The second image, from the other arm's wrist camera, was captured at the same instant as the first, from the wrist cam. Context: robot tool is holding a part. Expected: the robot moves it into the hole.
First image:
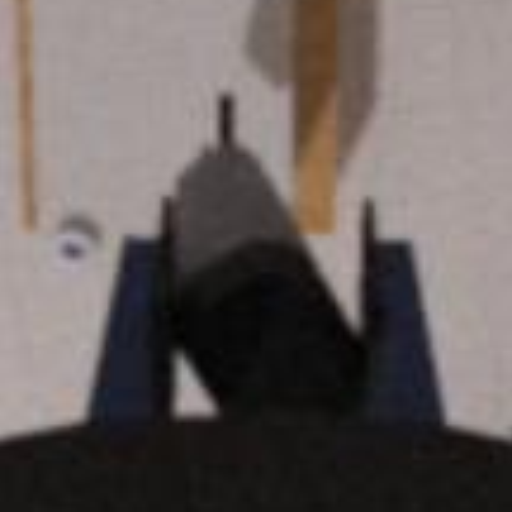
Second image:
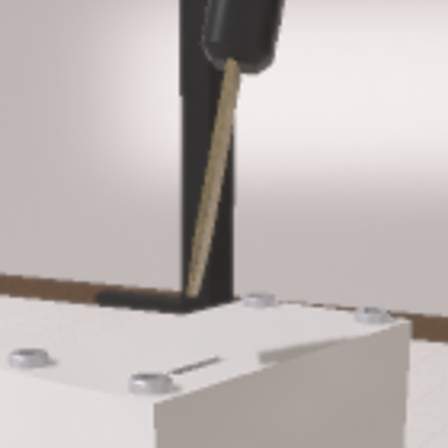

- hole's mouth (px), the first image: (226, 138)
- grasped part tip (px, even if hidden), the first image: (225, 177)
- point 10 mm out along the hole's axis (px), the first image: (224, 160)
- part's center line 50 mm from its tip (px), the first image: (236, 220)
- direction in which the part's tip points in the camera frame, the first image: [-0.05, -0.10, 0.99]
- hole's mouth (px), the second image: (198, 365)
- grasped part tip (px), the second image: (192, 295)
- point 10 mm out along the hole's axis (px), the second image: (198, 305)
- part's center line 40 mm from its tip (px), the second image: (240, 36)
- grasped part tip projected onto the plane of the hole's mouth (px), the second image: (192, 367)
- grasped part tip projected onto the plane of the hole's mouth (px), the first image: (227, 150)
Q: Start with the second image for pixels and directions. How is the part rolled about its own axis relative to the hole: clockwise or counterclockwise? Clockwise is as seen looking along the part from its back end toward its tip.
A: counterclockwise
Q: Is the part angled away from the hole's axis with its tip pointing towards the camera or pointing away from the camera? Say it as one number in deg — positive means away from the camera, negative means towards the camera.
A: -8.8
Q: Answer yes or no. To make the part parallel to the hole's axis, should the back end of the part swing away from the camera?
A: no
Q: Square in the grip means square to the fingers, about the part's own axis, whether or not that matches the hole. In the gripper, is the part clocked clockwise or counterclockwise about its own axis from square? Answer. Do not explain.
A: counterclockwise
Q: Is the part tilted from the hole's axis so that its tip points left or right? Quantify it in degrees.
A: left, 10.7°
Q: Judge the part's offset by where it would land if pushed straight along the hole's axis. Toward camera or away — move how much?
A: 2 mm away from the camera.
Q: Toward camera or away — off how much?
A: 2 mm toward the camera.
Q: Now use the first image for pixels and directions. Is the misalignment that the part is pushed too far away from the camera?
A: Yes
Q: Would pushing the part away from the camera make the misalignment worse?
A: Yes
